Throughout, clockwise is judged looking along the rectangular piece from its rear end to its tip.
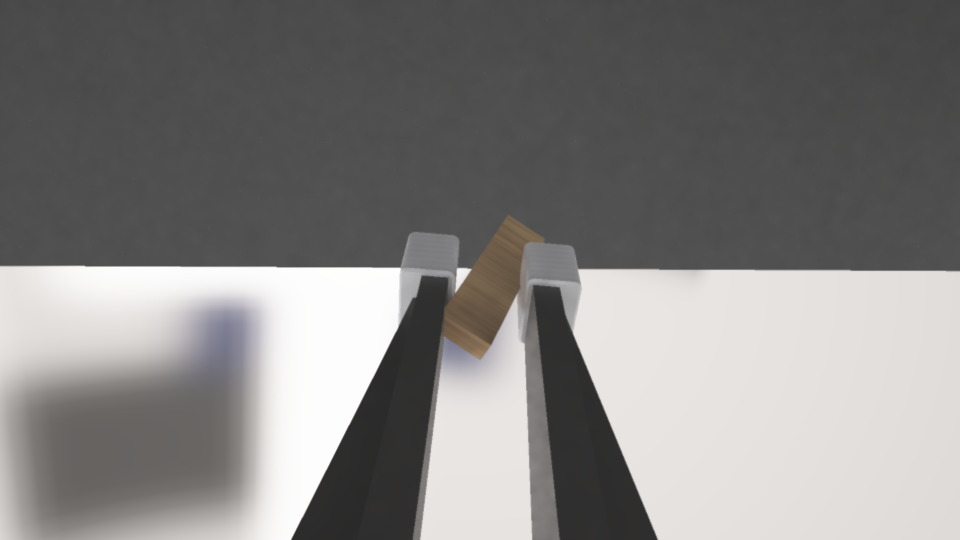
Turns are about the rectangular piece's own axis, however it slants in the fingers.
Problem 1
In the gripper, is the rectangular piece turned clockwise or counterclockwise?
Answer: Clockwise
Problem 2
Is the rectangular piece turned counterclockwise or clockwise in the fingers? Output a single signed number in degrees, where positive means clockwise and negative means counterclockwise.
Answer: +24
